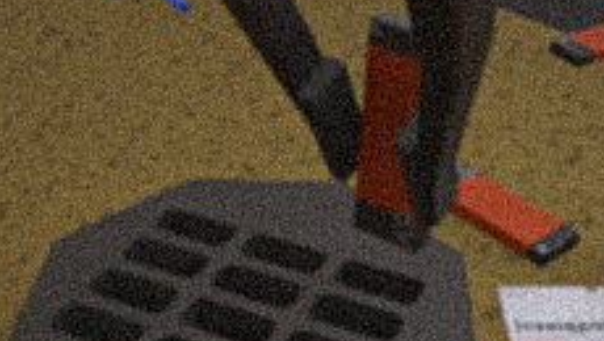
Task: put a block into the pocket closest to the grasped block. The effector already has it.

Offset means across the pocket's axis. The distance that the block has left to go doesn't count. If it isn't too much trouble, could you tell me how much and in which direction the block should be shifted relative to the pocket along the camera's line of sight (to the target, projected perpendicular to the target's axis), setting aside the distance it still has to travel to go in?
2.6 mm toward the camera
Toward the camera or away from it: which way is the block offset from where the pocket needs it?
Away
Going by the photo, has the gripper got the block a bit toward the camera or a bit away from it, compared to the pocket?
A bit away from the camera, 2.6 mm.
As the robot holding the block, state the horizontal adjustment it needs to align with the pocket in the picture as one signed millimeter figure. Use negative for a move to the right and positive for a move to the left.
+2.6 mm
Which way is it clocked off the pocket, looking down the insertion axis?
Clockwise
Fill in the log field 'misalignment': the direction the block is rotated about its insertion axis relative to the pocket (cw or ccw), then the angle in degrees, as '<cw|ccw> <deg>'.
cw 13
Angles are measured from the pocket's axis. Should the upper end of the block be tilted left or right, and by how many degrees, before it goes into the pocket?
Left, 2 degrees
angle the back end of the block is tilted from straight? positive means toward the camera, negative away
-4°
